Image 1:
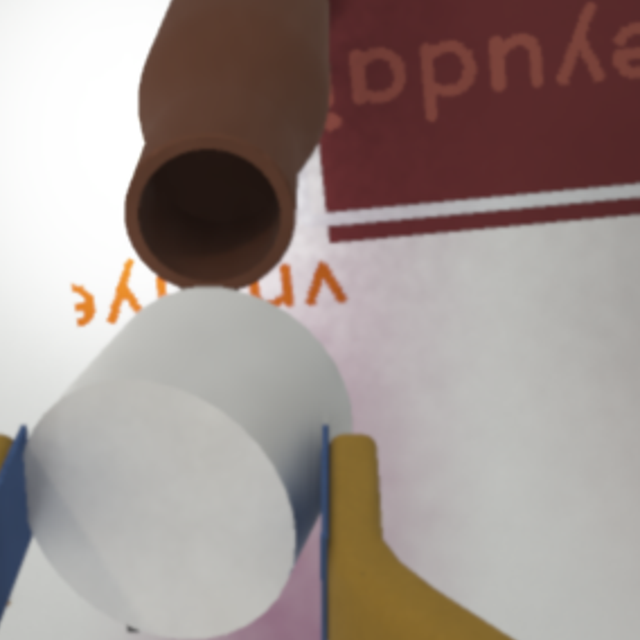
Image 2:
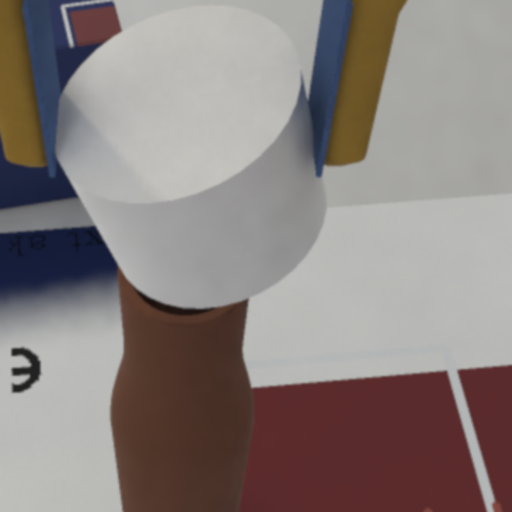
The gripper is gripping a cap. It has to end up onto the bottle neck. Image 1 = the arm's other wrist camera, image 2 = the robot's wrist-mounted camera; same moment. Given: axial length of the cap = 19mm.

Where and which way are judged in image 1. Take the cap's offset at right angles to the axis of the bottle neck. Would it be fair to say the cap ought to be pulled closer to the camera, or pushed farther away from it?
pulled
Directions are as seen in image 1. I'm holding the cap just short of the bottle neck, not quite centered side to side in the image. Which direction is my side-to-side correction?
Leftward.
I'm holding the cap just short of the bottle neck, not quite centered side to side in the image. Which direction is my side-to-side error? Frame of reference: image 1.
Rightward.
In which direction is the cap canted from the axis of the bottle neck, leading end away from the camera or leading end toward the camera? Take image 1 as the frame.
Toward
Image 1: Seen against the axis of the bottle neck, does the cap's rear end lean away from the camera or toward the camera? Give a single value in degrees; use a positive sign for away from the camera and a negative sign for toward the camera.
+4
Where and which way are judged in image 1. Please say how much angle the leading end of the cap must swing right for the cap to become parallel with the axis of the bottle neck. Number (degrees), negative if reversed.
-16
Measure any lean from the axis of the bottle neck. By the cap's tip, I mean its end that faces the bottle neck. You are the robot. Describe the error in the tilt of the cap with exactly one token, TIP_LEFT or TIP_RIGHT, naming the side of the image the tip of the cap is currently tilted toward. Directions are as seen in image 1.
TIP_RIGHT
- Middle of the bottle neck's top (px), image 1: (209, 216)
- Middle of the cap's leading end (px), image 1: (228, 405)
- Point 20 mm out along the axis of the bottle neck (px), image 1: (193, 291)
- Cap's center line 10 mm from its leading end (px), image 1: (191, 458)
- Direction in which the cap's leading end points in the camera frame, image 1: [0.28, -0.29, 0.92]
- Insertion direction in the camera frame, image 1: [0.00, -0.28, 0.96]
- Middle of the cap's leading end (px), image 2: (217, 216)
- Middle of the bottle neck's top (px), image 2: (184, 270)
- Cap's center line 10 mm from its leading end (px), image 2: (195, 159)
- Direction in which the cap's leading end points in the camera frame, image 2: [0.28, 0.43, 0.86]
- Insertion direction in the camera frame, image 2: [-0.01, 0.46, 0.89]
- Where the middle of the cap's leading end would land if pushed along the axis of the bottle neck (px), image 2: (209, 329)
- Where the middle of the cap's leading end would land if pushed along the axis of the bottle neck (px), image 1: (241, 299)
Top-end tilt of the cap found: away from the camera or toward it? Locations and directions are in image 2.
The top end is tilted 2° toward the camera.
